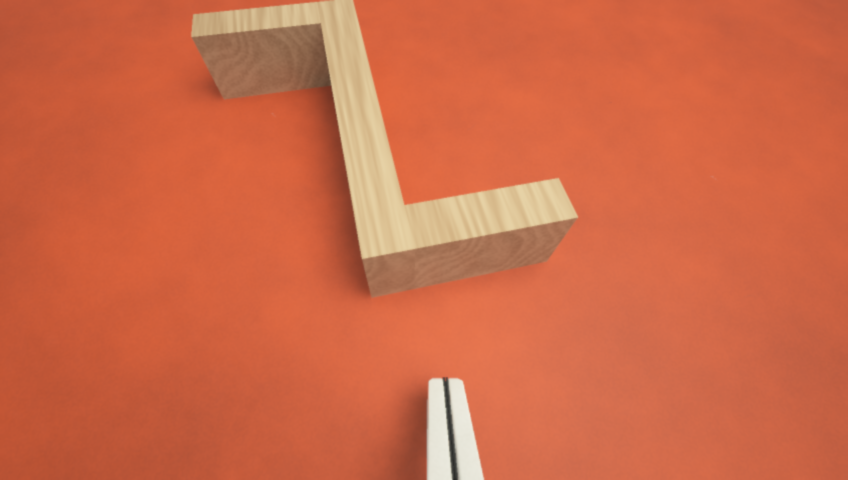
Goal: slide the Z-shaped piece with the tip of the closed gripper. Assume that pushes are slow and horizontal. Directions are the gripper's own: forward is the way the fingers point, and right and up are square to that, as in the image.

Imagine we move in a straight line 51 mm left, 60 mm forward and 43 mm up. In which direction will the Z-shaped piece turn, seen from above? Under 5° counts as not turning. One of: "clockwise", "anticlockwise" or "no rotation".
clockwise

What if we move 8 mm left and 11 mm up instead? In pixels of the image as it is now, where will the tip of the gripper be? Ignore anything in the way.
(416, 357)

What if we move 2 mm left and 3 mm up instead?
(438, 379)

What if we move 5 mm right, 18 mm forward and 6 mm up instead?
(455, 329)

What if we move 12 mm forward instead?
(442, 358)
